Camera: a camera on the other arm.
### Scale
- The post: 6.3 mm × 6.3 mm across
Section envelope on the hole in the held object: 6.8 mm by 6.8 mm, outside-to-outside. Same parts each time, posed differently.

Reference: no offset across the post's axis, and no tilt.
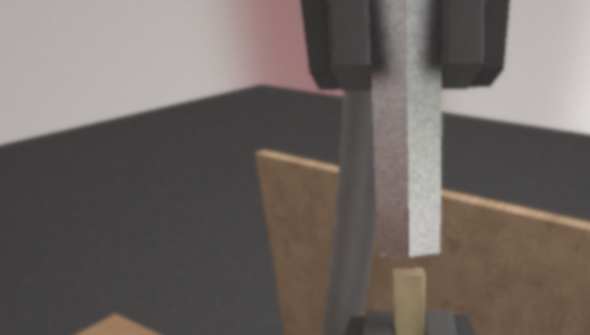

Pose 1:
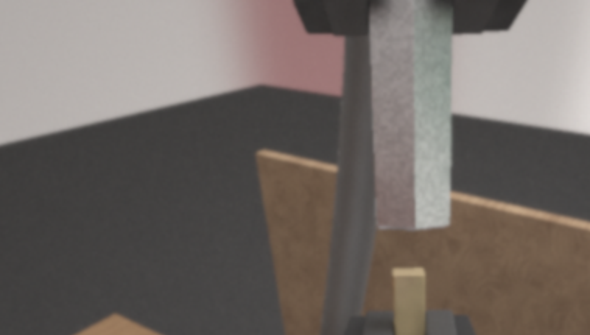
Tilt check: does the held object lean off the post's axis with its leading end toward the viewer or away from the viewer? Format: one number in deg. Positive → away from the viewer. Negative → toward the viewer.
0.0
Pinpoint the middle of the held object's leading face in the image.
(411, 224)
